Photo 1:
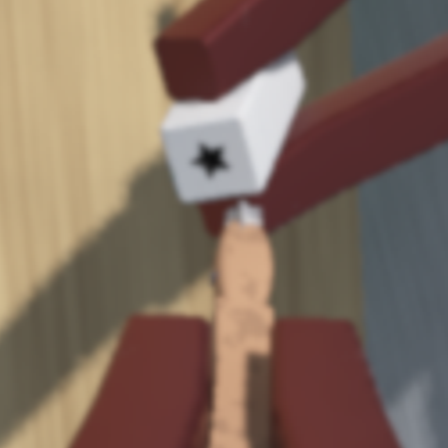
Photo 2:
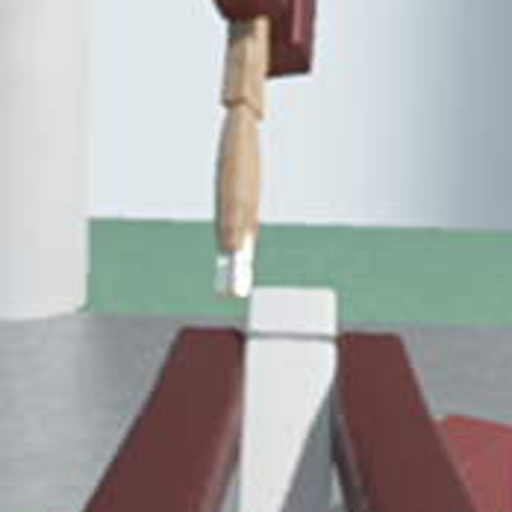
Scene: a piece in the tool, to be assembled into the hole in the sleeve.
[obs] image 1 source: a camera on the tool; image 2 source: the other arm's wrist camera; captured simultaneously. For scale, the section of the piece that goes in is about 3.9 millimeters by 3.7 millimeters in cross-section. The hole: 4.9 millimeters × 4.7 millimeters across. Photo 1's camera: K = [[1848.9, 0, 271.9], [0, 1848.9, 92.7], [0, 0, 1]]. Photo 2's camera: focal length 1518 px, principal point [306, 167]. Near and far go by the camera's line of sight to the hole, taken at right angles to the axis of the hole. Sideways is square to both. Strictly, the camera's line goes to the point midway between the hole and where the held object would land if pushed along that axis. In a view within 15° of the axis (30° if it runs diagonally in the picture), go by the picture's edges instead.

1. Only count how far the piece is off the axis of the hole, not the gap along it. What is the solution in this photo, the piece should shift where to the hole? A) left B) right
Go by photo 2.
B
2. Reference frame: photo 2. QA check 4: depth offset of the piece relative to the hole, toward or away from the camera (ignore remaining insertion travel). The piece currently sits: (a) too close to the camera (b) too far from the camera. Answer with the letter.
a
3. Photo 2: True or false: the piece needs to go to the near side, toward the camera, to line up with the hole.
False
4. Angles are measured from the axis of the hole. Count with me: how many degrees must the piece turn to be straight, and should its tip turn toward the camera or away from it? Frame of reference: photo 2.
11 degrees, toward the camera.
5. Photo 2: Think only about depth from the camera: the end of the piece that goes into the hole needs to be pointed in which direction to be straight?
Toward the camera
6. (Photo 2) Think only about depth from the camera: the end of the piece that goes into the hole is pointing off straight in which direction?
Away from the camera
